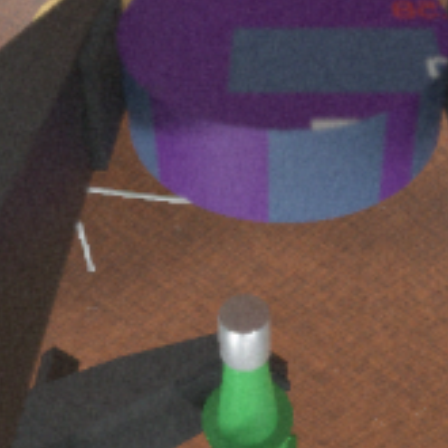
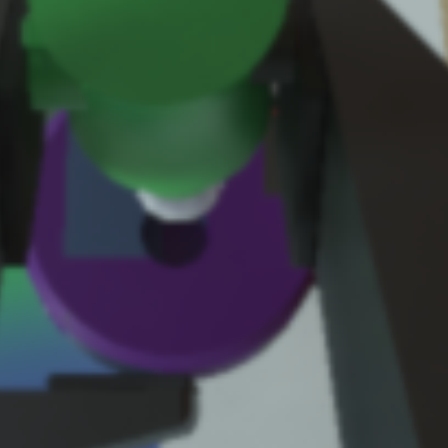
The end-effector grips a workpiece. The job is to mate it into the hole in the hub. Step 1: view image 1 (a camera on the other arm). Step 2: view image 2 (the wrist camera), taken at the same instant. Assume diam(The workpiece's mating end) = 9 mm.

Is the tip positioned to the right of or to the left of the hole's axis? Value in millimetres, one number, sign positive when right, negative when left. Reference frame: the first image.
-4
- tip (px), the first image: (244, 313)
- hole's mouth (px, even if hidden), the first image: (260, 116)
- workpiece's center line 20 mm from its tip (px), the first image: (246, 387)
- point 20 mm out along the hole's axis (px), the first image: (262, 216)
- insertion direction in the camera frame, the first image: [0.00, -0.82, -0.57]
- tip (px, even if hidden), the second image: (178, 178)
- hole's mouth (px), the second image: (175, 232)
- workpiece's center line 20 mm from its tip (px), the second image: (173, 123)
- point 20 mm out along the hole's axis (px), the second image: (177, 198)
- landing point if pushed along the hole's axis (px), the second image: (173, 258)
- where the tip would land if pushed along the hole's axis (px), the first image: (235, 117)
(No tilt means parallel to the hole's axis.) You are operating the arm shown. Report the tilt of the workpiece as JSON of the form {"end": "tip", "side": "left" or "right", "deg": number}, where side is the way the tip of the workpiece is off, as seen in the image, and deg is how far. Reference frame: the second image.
{"end": "tip", "side": "right", "deg": 2}
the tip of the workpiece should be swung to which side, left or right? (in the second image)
left
